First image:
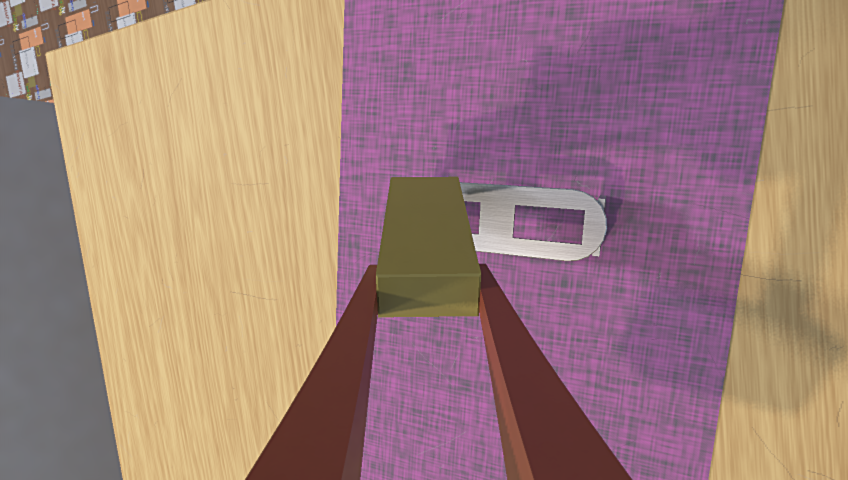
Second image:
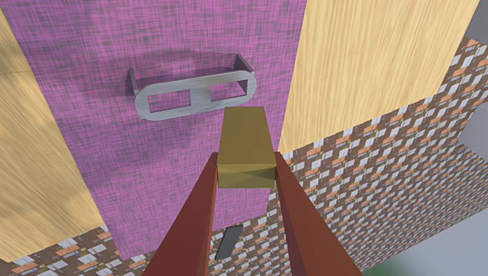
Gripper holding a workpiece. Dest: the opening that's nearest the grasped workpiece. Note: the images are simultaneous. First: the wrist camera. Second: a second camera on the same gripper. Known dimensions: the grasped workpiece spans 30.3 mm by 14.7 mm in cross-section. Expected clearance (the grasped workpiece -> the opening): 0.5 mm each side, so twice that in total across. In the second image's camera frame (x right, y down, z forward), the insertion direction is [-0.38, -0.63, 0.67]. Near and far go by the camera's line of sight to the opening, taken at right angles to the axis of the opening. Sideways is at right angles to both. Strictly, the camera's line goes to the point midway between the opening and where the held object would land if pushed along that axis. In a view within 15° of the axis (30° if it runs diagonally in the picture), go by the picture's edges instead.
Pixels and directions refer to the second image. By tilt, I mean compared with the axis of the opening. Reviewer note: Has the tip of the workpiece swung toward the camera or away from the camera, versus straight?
The tip has swung 26° away from the camera.
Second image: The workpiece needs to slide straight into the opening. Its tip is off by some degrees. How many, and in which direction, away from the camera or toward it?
26 degrees, away from the camera.
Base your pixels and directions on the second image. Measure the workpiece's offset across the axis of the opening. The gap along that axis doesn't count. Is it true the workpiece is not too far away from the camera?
No
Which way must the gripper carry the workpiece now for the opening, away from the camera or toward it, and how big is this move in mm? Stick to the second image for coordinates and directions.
Toward the camera, 13.4 mm.
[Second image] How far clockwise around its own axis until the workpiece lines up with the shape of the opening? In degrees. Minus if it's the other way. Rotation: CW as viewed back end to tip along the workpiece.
0
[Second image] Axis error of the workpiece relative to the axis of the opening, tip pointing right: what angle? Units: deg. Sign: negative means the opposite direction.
11
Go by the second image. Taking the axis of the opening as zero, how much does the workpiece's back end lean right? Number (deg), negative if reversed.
-11
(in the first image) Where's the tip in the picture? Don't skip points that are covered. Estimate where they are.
[424, 192]
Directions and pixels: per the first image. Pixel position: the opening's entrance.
[448, 215]
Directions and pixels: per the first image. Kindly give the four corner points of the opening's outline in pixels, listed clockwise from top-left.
[419, 197], [480, 202], [478, 234], [418, 228]
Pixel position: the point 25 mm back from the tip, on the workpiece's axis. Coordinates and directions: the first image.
[425, 213]
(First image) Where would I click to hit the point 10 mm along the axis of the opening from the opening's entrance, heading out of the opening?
[442, 217]
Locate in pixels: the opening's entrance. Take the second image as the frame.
[229, 90]
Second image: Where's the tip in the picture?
[244, 114]
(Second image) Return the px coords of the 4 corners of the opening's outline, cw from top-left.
[210, 85], [247, 79], [246, 95], [210, 102]
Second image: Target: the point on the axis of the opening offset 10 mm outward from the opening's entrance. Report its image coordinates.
[233, 97]
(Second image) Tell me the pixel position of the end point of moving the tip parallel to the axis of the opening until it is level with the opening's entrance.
[235, 101]
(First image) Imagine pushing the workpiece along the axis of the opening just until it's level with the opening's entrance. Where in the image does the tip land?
[438, 190]
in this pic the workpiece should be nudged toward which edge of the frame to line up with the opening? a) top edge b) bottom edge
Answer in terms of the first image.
b
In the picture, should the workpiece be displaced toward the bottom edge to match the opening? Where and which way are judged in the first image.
Yes
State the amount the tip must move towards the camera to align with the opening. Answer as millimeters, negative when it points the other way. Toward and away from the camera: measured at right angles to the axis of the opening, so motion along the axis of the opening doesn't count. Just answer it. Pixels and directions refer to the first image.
2.8
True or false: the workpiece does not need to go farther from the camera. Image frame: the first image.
True
